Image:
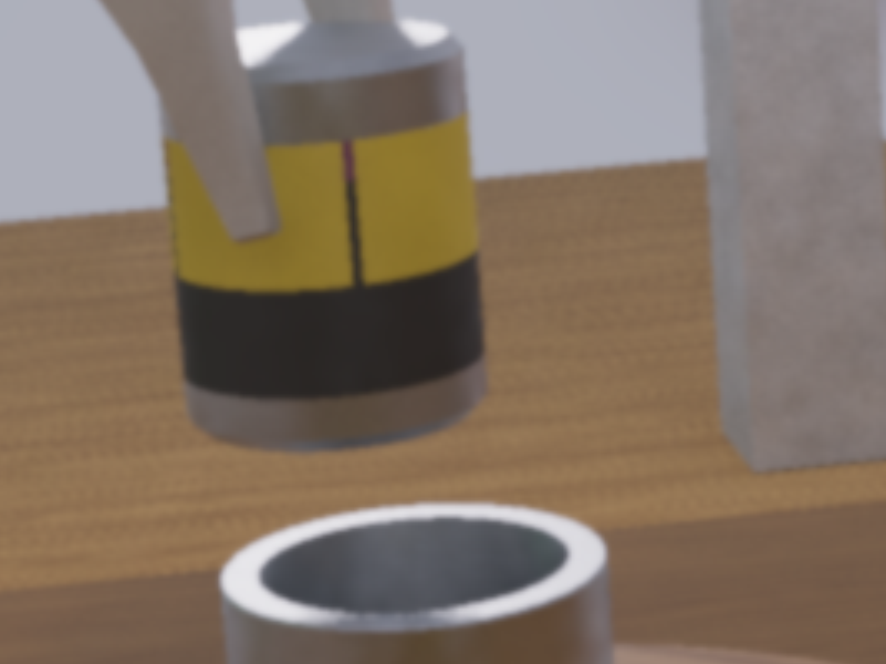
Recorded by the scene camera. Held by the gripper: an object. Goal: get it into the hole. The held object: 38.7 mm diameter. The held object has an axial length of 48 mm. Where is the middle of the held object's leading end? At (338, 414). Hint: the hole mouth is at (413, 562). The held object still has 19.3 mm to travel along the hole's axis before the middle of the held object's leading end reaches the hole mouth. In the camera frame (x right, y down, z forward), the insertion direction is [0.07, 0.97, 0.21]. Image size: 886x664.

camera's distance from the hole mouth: 38.9 cm
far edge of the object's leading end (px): (337, 381)
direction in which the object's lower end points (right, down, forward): [0.07, 0.97, 0.21]
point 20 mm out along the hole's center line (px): (401, 412)
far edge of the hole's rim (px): (408, 516)
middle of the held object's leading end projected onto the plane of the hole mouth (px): (350, 558)
